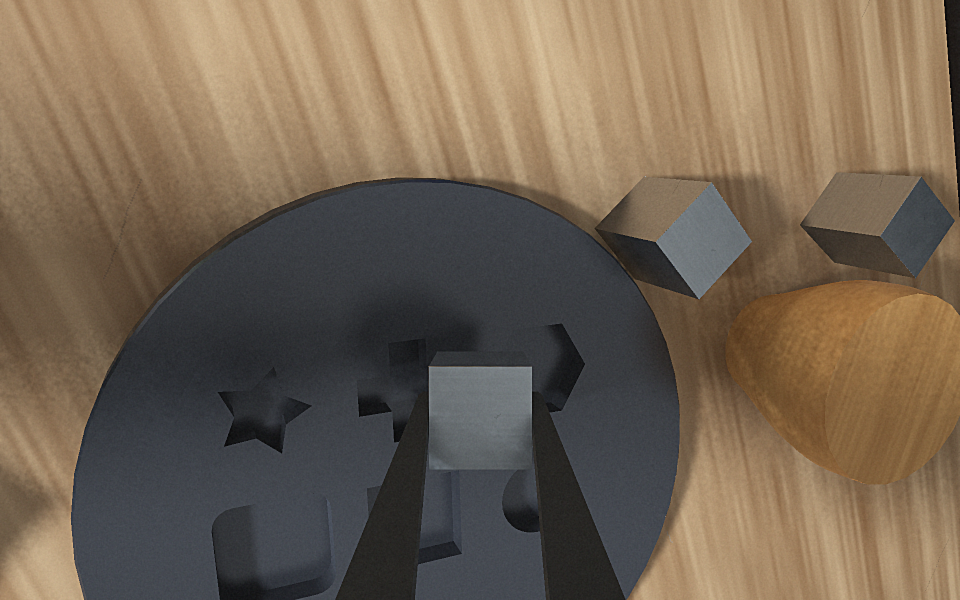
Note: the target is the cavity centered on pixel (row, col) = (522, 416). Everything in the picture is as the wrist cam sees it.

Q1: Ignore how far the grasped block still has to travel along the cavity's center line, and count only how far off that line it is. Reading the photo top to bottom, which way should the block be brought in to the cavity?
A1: Toward the bottom
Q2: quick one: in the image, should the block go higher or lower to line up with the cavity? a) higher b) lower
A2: b
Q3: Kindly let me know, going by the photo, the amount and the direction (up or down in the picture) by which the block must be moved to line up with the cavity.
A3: Down, 41 mm
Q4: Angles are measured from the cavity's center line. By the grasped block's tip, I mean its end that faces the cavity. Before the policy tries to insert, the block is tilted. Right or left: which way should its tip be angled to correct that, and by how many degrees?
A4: Left, 20.8 degrees
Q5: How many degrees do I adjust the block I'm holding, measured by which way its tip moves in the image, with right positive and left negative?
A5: -20.8°
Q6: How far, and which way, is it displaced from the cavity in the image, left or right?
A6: 14 mm right
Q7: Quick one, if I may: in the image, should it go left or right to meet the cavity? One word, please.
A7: left
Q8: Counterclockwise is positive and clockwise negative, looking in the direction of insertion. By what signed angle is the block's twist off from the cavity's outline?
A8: -3.5°
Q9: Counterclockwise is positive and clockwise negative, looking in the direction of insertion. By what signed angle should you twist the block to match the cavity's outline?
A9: +3.5°
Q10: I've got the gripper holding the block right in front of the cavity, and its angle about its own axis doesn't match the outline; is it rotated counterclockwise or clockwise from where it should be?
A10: It's rotated 3.5° clockwise from where it should be.
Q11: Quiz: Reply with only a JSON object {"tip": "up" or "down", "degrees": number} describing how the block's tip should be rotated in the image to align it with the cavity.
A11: {"tip": "up", "degrees": 10.7}
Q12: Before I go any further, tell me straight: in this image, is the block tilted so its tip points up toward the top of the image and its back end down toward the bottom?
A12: No
